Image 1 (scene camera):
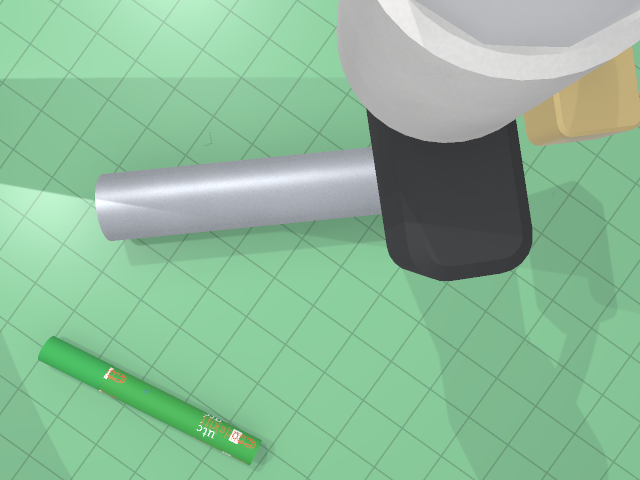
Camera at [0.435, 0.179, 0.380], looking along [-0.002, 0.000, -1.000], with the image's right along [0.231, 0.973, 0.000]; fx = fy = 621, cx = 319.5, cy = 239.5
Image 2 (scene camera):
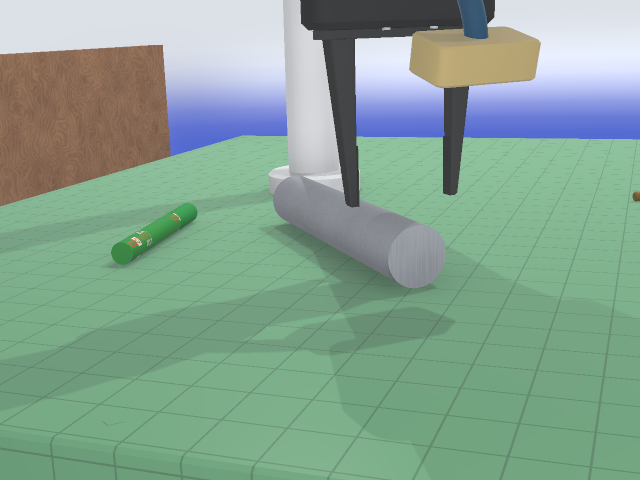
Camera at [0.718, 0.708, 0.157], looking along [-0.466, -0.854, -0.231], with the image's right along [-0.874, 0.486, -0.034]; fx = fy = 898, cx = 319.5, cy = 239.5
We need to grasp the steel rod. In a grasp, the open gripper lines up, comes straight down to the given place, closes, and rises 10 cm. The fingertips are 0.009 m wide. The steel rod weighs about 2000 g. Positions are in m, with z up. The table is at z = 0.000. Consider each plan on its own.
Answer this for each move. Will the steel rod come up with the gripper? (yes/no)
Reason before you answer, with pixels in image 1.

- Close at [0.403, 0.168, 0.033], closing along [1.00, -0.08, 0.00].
Open fingertips: [280, 129] and [298, 249]
Their height above the table: 0.033 m
Way in: clear.
The fingers overlap it by 0.006 m from their tips.
They meet a corner or a slope.
That's too steep for friction to hold.
Answer: no

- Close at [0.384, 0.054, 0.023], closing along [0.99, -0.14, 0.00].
Open fingertips: [82, 145] and [93, 263]
Their height above the table: 0.023 m
Way in: clear.
Between the pads: nothing. They close 0.005 m to the side of it.
Answer: no
